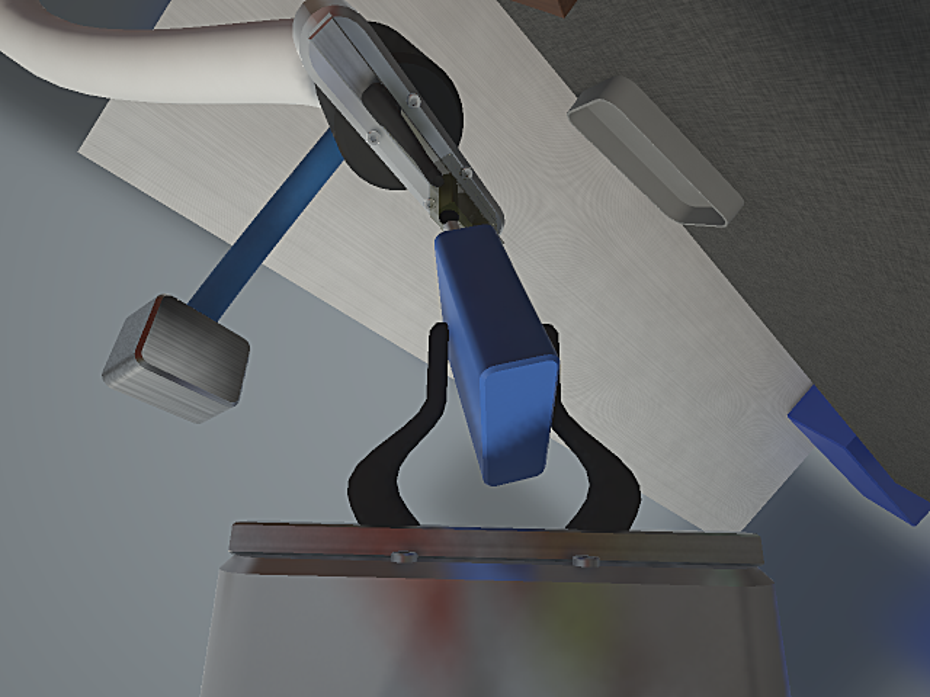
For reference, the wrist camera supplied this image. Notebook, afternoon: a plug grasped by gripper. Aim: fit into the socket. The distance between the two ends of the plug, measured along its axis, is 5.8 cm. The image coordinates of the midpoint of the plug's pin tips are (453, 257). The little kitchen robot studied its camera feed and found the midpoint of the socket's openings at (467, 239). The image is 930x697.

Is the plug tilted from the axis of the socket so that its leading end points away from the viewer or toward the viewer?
Away

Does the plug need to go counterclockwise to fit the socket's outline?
Yes

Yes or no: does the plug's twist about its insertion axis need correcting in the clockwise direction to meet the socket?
No

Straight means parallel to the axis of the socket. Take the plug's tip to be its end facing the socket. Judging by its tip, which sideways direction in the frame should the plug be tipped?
Right

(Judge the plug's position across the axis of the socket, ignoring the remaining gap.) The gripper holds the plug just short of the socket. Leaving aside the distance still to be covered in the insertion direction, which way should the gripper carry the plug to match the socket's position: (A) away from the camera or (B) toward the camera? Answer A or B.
A

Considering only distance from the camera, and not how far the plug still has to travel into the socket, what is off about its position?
It is too close to the camera

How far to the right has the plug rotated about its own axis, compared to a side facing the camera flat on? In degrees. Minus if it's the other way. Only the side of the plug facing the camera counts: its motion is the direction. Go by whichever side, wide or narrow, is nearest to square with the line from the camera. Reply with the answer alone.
13

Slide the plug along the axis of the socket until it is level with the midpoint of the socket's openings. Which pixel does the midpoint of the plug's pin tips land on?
(452, 228)

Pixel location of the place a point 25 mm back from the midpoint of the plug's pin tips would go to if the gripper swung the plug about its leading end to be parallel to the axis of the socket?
(456, 329)
